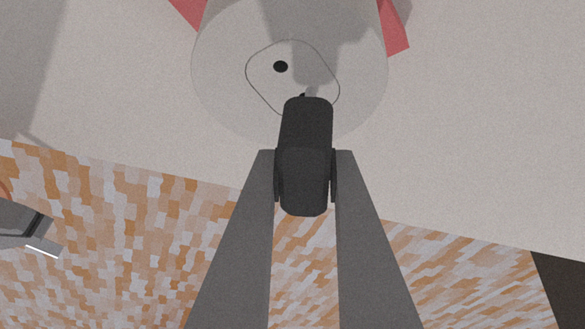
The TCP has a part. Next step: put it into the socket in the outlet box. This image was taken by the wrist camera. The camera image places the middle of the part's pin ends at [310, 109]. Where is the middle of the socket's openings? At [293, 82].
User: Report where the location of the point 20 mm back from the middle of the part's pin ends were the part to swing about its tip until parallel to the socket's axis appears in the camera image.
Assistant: [310, 146]

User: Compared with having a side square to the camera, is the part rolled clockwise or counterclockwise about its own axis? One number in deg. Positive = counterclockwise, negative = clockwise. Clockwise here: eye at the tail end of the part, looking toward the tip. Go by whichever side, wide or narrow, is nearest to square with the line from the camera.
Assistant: +3

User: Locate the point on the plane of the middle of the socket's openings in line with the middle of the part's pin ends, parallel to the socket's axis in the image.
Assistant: [310, 90]

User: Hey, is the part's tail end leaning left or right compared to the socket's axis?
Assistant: left

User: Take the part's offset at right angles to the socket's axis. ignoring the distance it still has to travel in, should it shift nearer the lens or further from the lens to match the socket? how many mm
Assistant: nearer the lens, 3.8 mm

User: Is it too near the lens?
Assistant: No

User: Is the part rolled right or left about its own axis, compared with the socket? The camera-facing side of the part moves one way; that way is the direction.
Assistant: right

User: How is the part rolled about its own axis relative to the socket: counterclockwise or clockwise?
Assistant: clockwise

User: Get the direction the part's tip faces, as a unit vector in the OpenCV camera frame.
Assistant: [0.09, -0.74, 0.66]

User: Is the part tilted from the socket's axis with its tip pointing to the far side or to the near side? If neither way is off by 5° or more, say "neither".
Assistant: neither

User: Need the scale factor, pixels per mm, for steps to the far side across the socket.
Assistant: 1.9

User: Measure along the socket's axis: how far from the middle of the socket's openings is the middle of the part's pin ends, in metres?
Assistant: 0.0116 m

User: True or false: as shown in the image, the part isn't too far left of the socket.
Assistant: True

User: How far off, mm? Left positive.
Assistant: -7.2 mm

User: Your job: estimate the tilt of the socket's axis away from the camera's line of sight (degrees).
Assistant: 39
